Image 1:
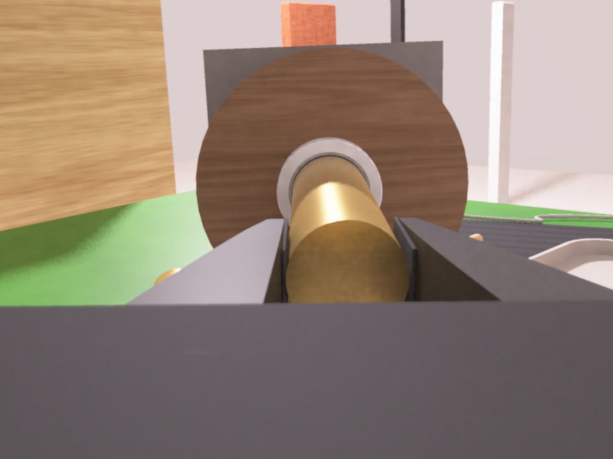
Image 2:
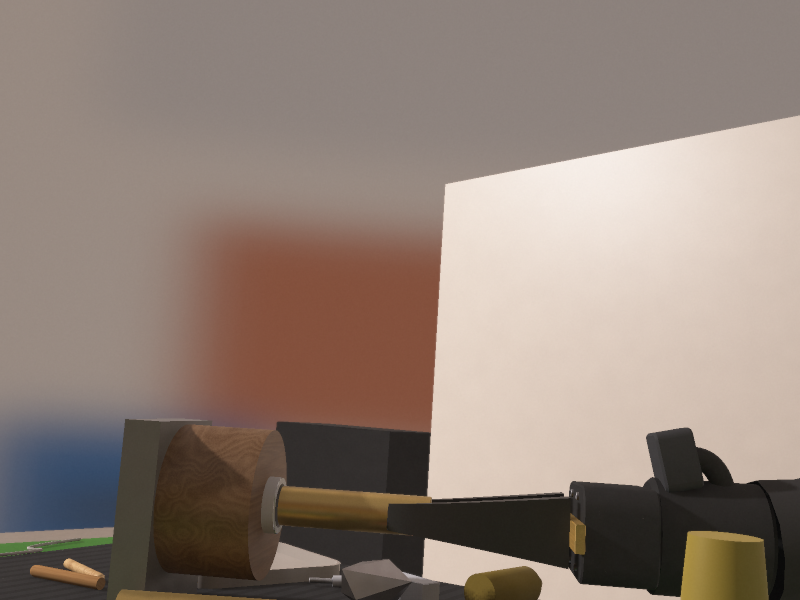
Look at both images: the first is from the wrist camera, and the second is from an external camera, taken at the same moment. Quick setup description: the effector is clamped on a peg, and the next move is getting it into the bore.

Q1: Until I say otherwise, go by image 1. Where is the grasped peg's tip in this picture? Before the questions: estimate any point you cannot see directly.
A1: (329, 193)
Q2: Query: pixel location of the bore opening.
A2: (329, 192)
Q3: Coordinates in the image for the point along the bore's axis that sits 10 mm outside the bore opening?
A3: (330, 198)
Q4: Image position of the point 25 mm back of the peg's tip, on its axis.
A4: (332, 208)
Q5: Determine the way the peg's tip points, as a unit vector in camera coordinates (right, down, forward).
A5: [-0.01, -0.23, 0.97]
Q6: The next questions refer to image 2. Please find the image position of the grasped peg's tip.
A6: (282, 505)
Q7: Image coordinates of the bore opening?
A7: (280, 505)
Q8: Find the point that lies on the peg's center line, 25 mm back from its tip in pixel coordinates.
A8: (319, 508)
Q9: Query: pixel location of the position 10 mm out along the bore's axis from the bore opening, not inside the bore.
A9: (295, 506)
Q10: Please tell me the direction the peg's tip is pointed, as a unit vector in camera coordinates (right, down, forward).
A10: [-0.99, -0.05, 0.11]
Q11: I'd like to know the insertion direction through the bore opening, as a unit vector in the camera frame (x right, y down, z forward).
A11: [-0.99, -0.05, 0.11]
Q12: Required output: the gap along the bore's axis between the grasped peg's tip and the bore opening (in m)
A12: 0.0013 m
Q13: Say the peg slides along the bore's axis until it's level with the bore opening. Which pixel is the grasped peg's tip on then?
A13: (280, 505)
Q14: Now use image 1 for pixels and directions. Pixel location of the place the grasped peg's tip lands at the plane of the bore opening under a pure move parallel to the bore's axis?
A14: (329, 192)
